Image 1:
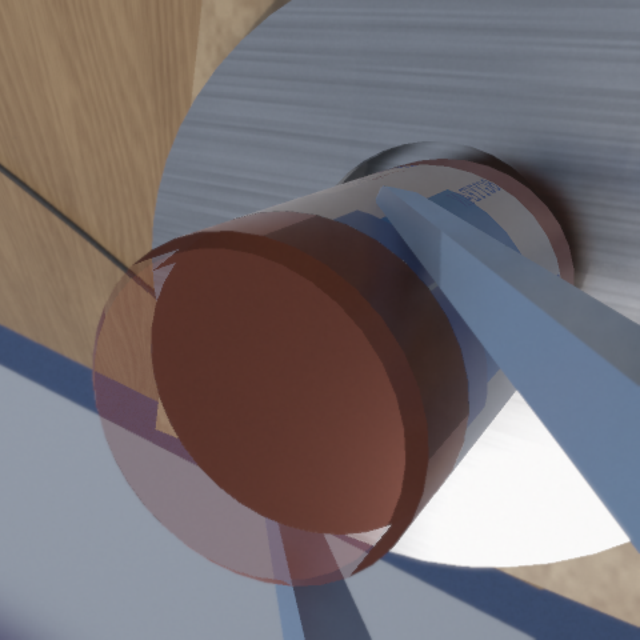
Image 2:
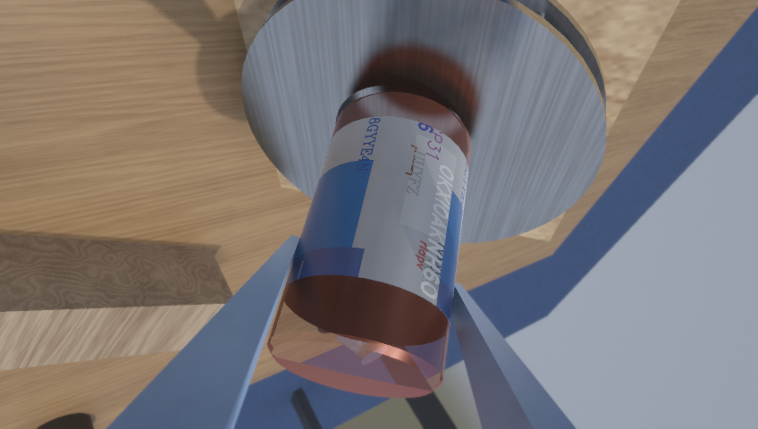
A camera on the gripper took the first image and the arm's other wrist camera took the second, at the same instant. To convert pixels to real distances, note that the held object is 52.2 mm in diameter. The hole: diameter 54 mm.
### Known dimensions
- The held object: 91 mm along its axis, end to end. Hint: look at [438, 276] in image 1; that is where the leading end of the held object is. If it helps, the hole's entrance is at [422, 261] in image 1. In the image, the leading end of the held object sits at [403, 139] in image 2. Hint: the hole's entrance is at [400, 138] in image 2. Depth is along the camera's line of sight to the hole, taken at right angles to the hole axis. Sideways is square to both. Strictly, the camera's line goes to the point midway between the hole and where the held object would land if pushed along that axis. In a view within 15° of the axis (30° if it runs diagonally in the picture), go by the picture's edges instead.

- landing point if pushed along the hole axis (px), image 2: [405, 130]
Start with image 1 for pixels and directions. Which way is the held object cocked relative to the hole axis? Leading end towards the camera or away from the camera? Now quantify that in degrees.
towards, 3°
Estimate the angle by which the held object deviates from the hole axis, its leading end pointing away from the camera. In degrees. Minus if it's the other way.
-3
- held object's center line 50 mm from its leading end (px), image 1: [346, 338]
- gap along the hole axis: 4.8 mm
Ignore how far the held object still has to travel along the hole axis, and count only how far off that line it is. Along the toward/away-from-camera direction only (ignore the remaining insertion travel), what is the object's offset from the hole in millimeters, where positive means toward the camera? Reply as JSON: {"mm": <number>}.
{"mm": 2.6}
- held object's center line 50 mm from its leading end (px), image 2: [378, 251]
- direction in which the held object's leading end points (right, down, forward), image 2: [0.19, -0.83, 0.53]
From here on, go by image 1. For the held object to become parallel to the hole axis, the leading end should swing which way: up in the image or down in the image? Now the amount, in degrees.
down, 1°
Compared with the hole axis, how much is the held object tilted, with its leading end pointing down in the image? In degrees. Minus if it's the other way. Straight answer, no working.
-1
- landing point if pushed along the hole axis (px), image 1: [444, 273]
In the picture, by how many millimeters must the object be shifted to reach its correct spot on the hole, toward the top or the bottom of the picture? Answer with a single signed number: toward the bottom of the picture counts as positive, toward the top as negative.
-4.8 mm
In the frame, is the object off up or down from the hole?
down
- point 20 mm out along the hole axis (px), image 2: [389, 176]
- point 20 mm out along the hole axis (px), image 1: [393, 276]
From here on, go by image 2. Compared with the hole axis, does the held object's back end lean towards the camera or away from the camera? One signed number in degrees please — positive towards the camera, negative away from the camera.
-1
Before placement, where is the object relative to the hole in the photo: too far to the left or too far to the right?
It's too far to the right.
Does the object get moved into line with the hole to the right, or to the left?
left
